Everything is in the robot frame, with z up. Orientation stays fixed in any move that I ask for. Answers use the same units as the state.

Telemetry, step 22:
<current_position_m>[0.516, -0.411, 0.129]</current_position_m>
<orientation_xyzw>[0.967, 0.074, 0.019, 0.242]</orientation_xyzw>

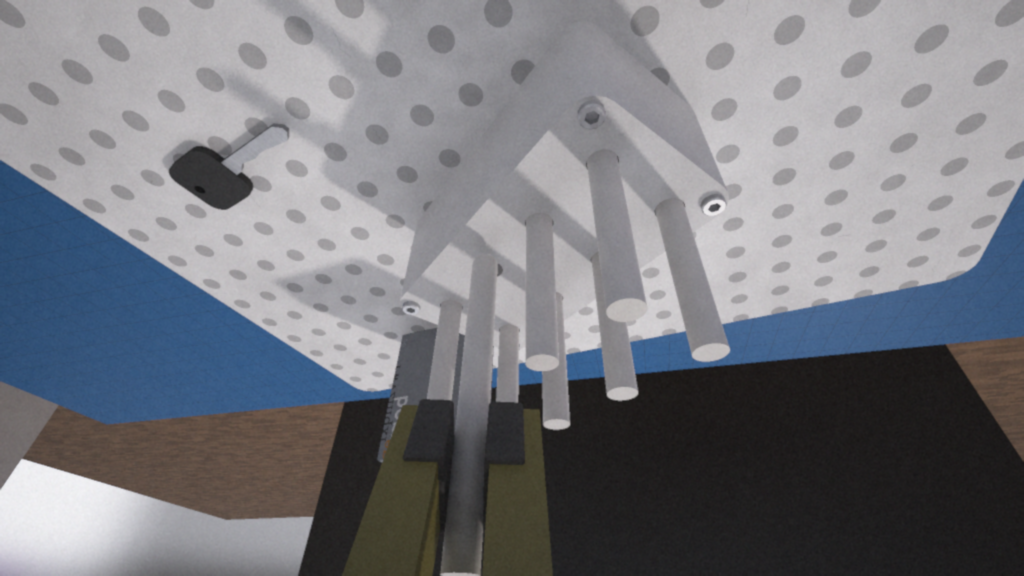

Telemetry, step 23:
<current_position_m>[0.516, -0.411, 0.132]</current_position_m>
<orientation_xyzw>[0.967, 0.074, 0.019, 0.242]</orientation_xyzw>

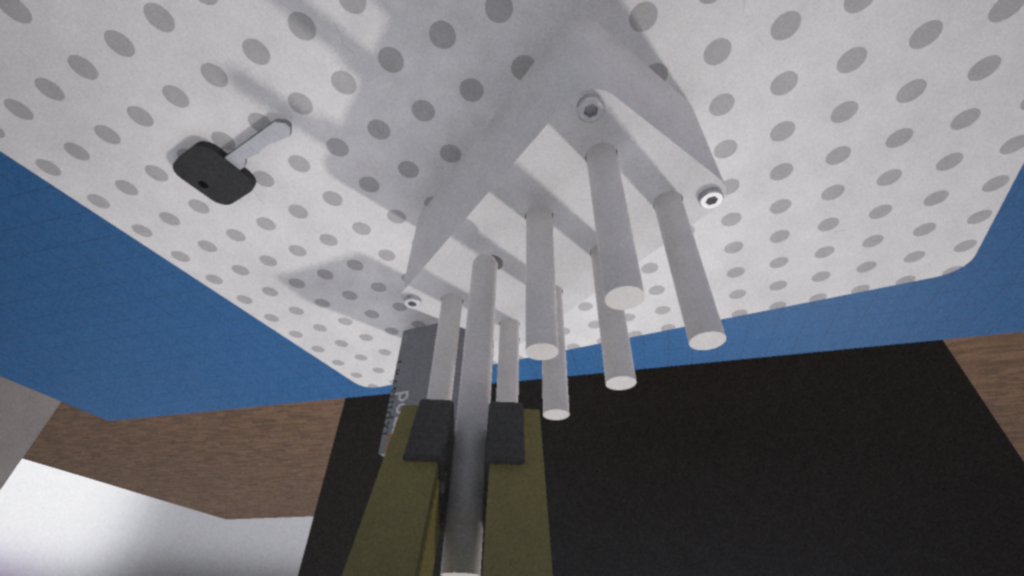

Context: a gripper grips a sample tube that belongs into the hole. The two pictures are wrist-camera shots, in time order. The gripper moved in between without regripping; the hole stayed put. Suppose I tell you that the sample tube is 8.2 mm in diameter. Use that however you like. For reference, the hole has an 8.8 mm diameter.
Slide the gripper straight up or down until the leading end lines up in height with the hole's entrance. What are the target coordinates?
[0.516, -0.411, 0.126]
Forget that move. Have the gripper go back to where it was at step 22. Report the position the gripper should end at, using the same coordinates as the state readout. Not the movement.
[0.516, -0.411, 0.129]
